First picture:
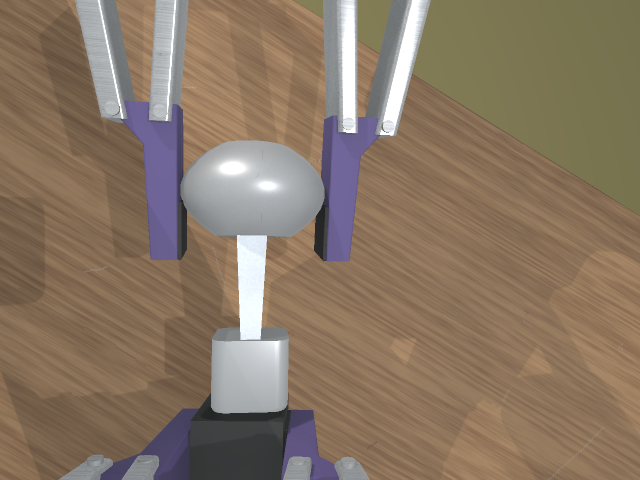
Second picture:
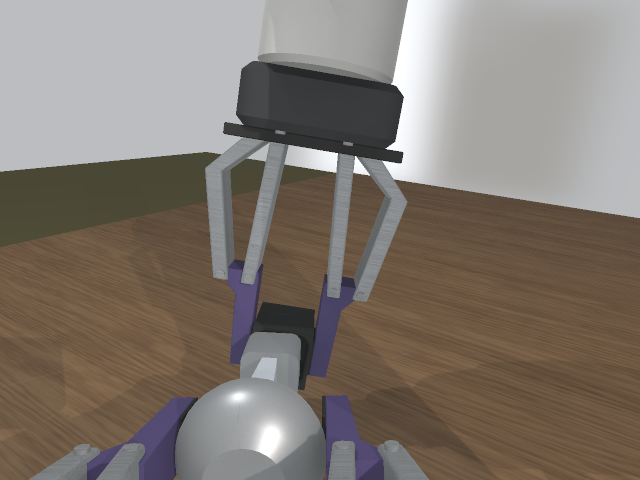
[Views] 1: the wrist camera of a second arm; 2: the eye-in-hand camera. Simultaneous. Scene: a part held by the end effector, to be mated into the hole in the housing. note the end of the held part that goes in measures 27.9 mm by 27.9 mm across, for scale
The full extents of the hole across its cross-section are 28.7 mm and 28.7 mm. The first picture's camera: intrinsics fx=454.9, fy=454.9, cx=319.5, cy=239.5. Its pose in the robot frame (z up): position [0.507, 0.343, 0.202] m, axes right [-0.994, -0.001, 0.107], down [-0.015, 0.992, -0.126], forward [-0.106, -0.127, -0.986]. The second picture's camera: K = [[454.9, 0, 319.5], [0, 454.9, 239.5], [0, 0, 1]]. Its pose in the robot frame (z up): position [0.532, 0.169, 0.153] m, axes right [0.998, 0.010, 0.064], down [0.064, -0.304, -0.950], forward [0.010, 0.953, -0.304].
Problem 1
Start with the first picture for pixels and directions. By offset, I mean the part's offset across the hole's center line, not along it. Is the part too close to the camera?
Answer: Yes.
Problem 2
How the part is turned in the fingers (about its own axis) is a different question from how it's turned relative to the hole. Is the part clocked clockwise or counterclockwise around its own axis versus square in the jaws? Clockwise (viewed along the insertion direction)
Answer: Clockwise
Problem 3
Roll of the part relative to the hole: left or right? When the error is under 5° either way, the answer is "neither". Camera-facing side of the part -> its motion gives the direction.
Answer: Right
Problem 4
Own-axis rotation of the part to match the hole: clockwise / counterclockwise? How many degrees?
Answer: 6° clockwise
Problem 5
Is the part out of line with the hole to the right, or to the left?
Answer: right
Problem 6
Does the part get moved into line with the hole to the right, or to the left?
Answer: left
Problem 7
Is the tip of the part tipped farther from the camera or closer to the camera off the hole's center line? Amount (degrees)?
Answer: 0°
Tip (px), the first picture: [250, 400]
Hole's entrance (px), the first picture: [244, 405]
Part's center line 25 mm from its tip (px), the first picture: [251, 335]
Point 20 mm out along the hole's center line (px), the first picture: [244, 353]
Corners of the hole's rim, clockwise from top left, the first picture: [215, 393], [283, 393], [277, 419], [197, 418]
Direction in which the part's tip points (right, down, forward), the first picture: [-0.02, 1.00, -0.02]
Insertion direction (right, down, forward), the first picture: [-0.01, 1.00, -0.02]
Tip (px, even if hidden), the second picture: [274, 356]
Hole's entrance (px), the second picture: [279, 358]
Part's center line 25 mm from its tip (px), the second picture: [269, 379]
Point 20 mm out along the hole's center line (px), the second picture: [275, 376]
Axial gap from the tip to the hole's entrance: 2.7 mm
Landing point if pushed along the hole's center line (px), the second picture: [274, 353]
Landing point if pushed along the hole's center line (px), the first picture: [250, 407]
